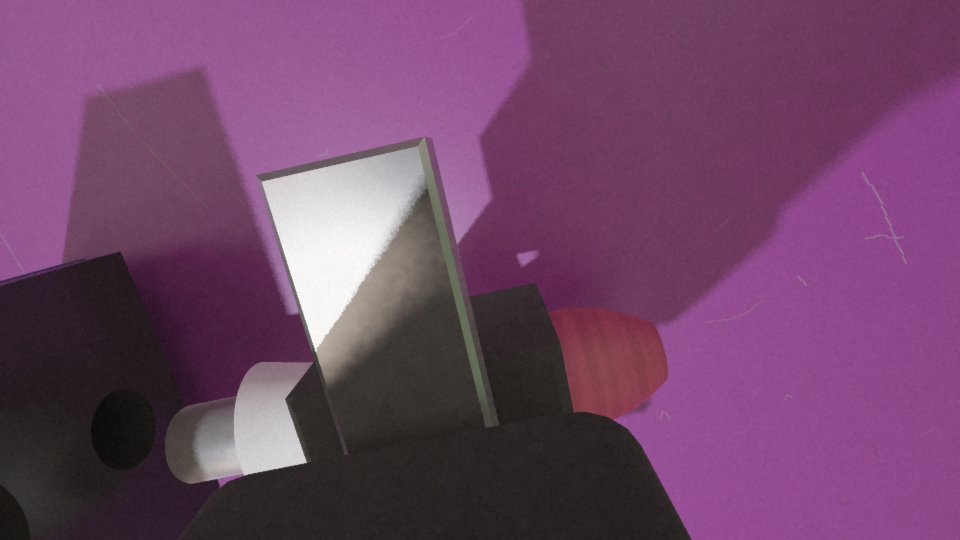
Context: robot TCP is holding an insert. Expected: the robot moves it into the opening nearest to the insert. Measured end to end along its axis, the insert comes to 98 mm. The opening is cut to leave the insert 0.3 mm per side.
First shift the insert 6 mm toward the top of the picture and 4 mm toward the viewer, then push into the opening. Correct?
No. Tilt the insert's tail end 2° toward the viewer, pivoting on its leading end. Then make that move, and guide it straight in.

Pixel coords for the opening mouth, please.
(126, 428)

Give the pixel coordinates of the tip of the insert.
(190, 444)

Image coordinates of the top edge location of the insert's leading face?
(187, 408)

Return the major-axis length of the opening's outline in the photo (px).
82

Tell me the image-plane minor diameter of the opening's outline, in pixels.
65

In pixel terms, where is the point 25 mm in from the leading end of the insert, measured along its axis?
(305, 421)

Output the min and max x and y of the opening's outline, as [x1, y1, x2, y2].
[91, 388, 155, 470]

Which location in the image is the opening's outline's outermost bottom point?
(128, 469)

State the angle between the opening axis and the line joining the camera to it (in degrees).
48

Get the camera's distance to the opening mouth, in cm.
12.9 cm

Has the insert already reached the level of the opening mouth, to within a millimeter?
No

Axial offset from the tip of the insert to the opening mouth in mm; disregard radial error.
10 mm
